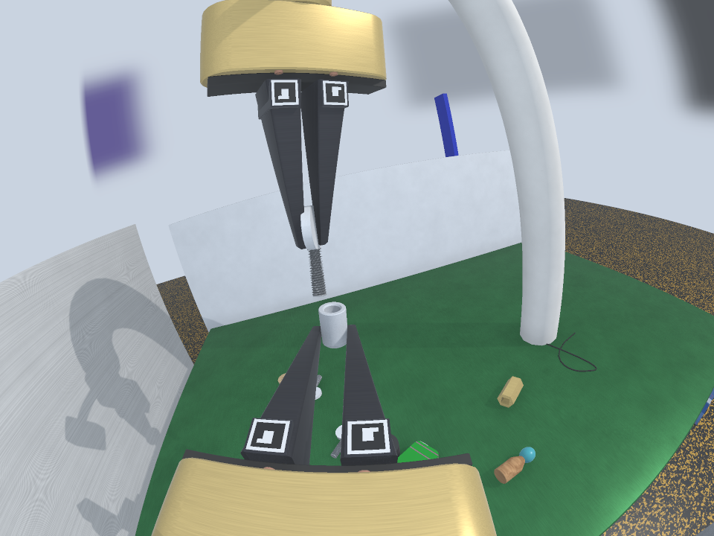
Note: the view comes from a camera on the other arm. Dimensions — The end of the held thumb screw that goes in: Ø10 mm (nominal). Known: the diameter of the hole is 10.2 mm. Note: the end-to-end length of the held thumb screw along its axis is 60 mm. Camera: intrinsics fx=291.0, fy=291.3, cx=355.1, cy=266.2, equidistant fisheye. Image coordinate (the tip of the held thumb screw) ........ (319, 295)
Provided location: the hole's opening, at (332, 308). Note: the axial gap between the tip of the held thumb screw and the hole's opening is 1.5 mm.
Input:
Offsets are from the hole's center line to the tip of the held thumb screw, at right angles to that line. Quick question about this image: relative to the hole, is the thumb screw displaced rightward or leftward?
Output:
It's displaced leftward.
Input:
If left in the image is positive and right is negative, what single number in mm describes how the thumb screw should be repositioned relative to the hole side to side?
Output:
-7.1 mm
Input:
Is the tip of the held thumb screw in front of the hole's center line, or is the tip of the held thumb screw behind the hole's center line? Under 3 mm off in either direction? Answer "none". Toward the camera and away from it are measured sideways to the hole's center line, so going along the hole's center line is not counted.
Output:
Behind
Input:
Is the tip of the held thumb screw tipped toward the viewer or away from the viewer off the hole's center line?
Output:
Toward
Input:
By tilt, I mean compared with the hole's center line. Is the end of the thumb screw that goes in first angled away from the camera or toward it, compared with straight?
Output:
toward
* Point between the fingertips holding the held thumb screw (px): (312, 246)
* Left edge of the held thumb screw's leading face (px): (312, 296)
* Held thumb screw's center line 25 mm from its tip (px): (315, 258)
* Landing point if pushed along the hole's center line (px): (319, 297)
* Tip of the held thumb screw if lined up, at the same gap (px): (331, 305)
